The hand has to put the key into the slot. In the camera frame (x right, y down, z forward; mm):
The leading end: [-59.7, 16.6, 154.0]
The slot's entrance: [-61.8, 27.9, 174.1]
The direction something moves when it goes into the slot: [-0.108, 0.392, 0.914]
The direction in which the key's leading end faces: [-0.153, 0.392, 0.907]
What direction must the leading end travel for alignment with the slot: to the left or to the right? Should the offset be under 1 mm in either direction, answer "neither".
neither
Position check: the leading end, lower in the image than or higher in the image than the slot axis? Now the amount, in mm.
higher, 2.4 mm
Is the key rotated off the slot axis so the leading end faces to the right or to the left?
left
